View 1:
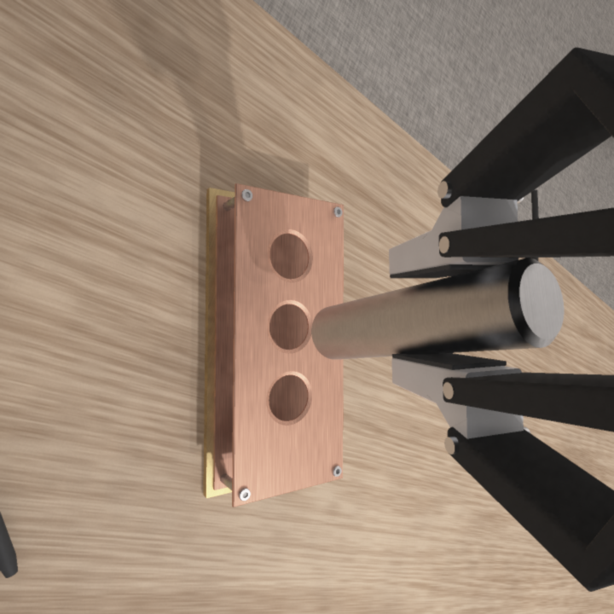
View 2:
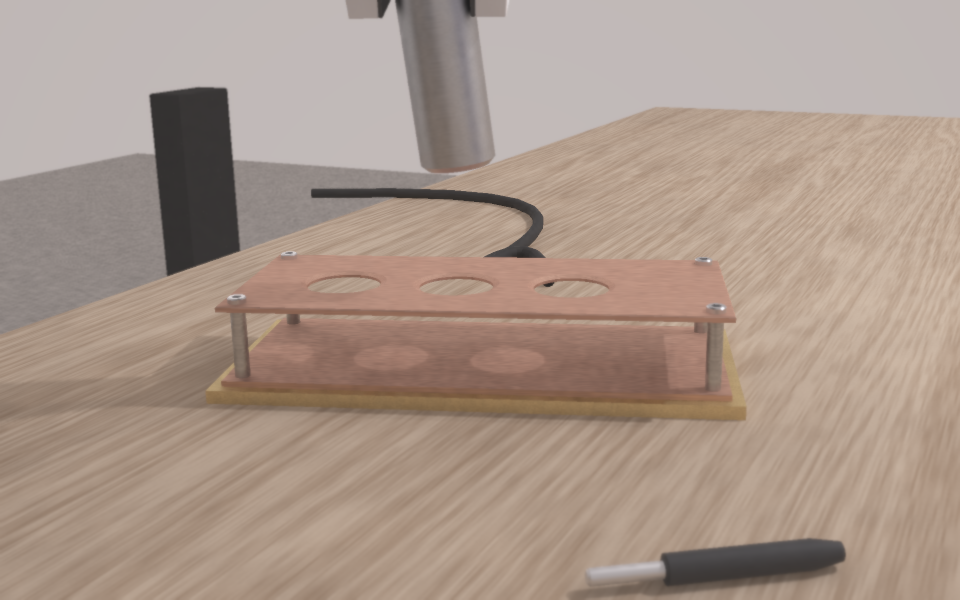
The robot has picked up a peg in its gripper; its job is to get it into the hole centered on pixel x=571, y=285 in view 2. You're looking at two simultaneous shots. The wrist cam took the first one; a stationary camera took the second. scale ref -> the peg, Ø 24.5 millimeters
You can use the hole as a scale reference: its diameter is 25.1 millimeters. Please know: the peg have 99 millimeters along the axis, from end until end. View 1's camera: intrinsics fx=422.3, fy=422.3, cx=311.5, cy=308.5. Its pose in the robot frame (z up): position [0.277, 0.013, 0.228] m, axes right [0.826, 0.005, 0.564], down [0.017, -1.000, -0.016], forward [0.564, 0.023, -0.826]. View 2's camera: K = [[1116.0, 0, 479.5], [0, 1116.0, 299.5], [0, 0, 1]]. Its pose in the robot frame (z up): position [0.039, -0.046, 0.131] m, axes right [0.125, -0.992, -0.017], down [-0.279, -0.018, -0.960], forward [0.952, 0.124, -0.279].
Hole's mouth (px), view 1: (290, 398)
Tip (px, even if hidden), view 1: (331, 333)
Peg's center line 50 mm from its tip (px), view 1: (409, 321)
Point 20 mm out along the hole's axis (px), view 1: (310, 404)
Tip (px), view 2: (458, 166)
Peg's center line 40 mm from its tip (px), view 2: (440, 41)
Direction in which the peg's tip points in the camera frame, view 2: [0.14, 0.94, 0.30]
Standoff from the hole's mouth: 40.1 mm
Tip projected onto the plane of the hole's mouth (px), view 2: (461, 285)
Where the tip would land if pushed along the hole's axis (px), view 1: (286, 330)
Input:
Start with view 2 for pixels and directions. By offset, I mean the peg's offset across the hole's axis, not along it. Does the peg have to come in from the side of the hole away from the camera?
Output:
Yes
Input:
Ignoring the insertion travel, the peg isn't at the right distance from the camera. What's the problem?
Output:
It's too far from the camera.
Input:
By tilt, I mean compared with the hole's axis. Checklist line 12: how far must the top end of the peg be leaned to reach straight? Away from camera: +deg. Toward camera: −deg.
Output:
2°
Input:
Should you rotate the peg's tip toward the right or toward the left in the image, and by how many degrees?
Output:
Toward the left, 7°
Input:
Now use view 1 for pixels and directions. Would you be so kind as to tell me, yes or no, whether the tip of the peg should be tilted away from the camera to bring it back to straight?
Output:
No
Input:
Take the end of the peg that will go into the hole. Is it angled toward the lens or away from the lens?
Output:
Away from the lens
